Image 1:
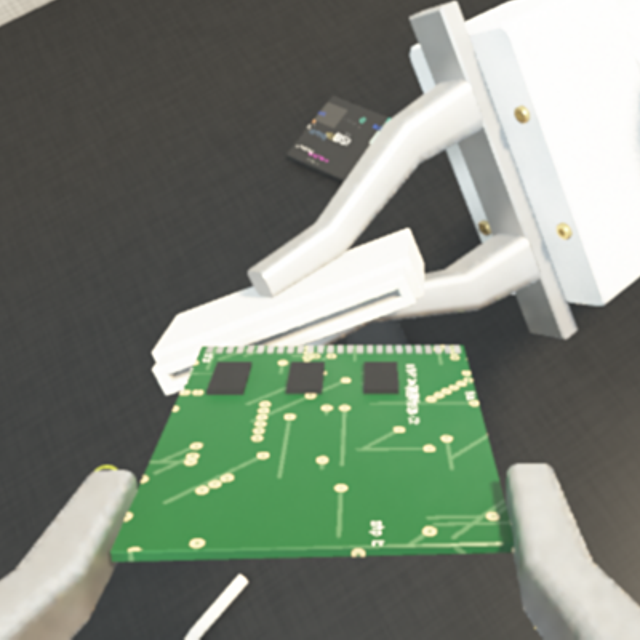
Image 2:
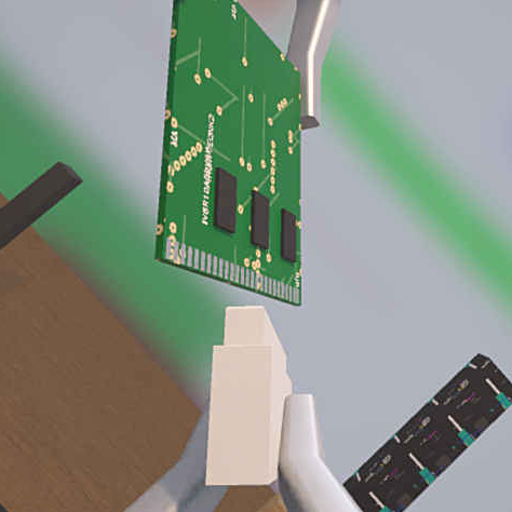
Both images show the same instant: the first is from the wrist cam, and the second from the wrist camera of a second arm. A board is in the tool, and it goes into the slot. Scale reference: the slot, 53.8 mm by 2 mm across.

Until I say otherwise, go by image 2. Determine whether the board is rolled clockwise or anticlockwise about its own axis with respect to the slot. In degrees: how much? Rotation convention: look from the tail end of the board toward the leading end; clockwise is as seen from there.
23 deg clockwise

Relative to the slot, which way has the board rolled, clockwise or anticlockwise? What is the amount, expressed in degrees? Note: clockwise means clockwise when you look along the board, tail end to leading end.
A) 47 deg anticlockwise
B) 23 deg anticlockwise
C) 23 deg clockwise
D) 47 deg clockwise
C

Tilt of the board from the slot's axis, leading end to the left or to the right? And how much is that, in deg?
1 deg right

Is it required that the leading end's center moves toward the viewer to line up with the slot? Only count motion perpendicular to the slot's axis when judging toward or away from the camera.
No

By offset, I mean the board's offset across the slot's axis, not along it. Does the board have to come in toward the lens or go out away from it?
out

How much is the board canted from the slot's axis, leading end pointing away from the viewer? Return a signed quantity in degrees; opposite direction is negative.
3

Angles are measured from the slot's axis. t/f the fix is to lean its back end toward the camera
false

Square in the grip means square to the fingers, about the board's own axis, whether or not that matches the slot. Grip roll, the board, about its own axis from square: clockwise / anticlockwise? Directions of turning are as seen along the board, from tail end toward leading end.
Clockwise
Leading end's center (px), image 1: (334, 348)
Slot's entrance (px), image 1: (283, 337)
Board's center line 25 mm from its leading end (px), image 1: (329, 406)
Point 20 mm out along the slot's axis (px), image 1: (267, 380)
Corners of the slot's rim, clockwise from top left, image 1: (168, 375), (396, 290), (399, 298), (172, 383)
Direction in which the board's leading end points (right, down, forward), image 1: [-0.09, -0.26, 0.96]
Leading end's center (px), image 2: (242, 287)
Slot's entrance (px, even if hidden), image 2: (262, 335)
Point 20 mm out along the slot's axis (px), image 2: (264, 249)
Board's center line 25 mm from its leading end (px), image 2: (244, 175)
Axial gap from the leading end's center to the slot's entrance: 8.0 mm
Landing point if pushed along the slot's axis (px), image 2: (240, 326)
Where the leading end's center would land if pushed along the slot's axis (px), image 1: (337, 332)
